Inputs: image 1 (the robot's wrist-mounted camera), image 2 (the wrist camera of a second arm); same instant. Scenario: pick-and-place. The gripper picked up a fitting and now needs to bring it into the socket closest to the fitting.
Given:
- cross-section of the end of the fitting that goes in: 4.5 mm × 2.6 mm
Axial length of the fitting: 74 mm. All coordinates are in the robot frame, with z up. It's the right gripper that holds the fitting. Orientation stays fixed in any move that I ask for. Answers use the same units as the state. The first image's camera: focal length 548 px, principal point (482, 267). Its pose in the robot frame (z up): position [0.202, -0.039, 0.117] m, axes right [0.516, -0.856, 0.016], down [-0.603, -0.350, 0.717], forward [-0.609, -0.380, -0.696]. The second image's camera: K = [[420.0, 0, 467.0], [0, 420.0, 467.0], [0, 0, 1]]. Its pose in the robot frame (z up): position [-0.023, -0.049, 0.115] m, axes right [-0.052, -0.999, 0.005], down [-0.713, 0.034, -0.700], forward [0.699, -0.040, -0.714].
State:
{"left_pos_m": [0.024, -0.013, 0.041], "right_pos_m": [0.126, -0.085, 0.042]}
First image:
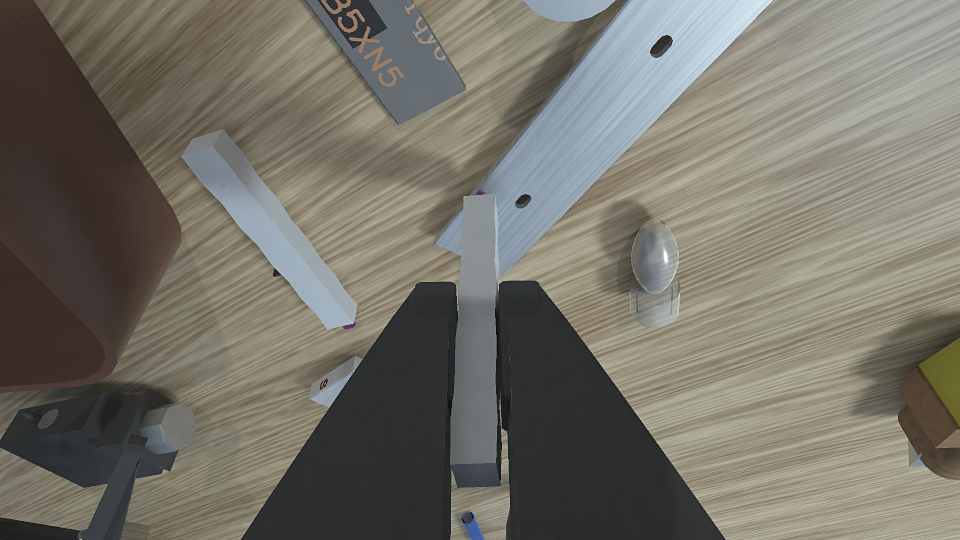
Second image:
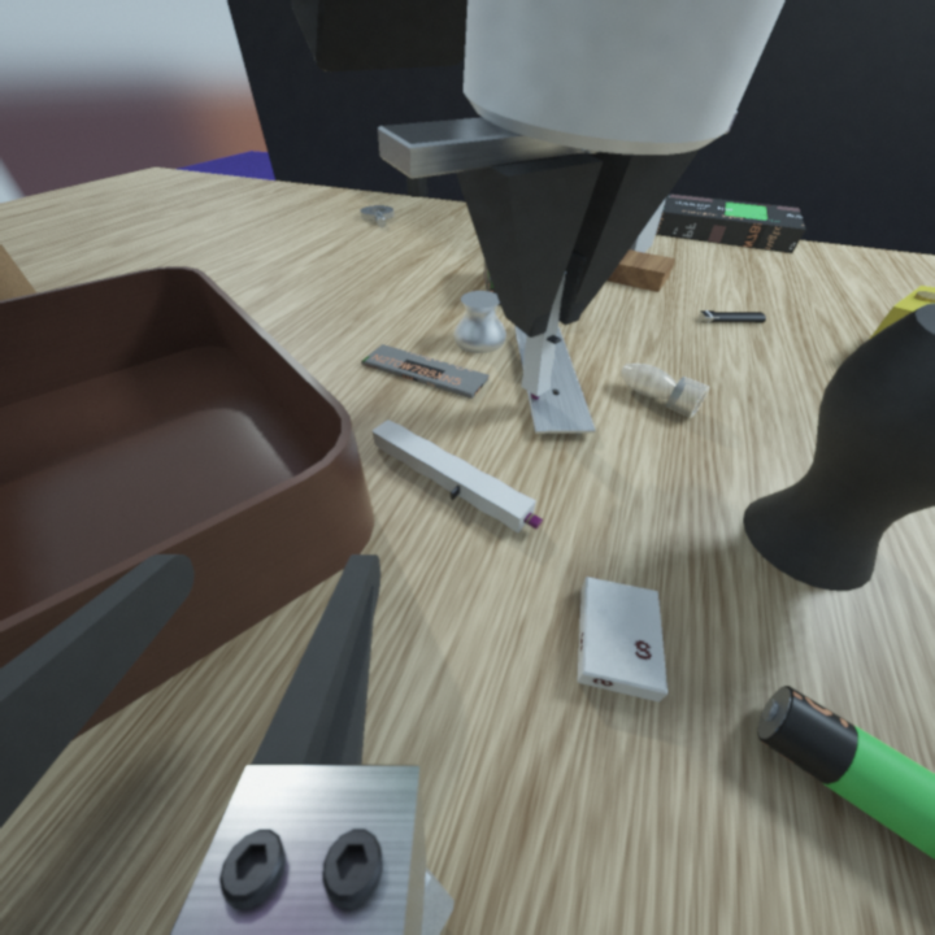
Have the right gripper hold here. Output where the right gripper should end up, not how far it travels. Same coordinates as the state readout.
[0.126, -0.085, 0.042]
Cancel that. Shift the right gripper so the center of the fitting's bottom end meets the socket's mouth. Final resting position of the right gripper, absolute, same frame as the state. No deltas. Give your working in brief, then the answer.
Now at [0.126, -0.085, 0.042]
Move by [0.004, -0.010, 0.000]
x: 0.126 + 0.004 = 0.130
y: -0.085 - 0.010 = -0.095
z: 0.042 + 0.000 = 0.042
Answer: [0.130, -0.095, 0.042]
